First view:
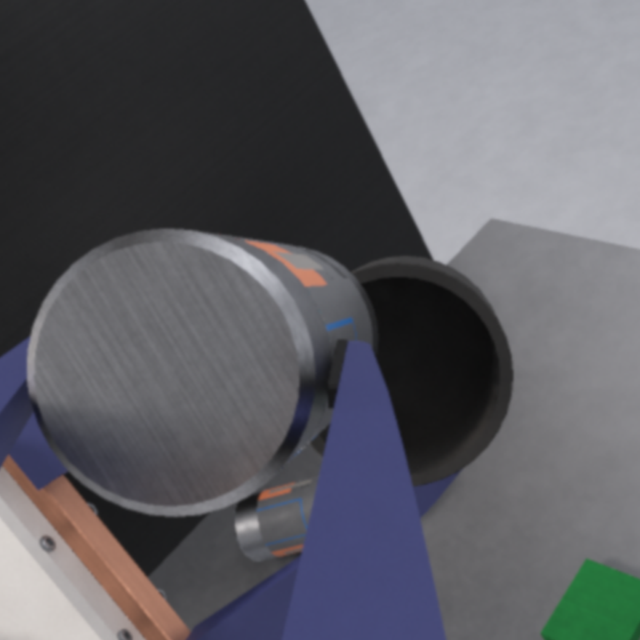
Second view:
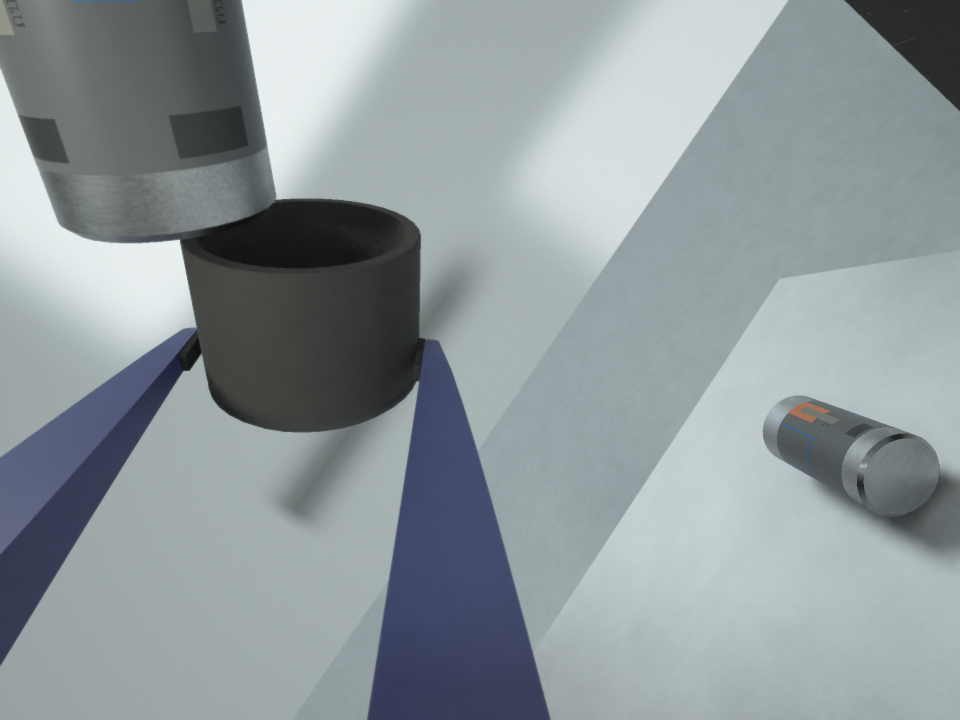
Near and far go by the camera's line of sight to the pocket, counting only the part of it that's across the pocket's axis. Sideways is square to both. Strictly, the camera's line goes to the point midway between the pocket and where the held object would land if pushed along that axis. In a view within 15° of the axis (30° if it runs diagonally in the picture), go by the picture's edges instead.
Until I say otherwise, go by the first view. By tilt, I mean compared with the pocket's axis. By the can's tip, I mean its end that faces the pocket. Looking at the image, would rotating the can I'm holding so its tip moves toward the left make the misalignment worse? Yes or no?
No
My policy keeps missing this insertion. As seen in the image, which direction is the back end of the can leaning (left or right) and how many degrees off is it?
Left, 2 degrees
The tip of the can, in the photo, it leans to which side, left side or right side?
right
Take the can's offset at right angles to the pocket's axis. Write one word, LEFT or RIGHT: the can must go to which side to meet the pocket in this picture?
RIGHT
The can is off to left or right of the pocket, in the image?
Left
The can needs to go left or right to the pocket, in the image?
Right
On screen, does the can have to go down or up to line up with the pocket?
Down
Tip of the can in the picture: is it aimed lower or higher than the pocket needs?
lower
